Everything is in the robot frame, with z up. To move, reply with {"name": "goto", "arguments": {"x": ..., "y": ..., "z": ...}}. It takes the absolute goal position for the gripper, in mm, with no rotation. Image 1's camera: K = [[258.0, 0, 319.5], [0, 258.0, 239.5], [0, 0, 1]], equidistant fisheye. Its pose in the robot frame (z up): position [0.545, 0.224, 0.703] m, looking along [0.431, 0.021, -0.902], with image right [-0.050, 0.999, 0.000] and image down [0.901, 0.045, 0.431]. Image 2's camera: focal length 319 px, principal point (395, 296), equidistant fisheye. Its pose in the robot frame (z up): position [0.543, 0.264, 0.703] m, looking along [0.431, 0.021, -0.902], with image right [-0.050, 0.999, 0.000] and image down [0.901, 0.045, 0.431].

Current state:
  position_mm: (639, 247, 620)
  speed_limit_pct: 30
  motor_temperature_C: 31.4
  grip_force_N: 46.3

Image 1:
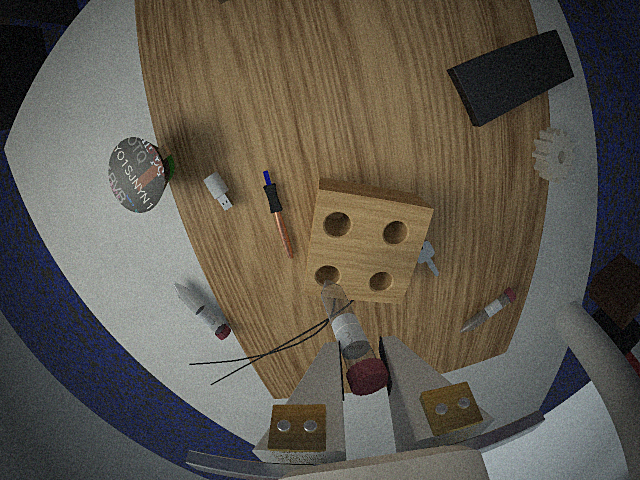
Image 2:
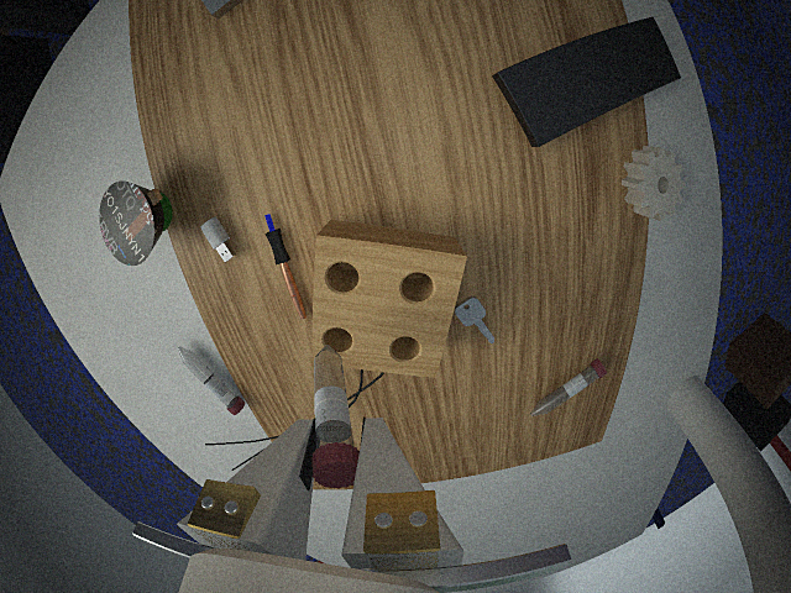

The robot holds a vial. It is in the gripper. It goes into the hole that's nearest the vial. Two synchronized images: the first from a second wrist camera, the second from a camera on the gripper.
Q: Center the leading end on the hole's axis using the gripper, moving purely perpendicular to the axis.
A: {"name": "goto", "arguments": {"x": 649, "y": 249, "z": 620}}
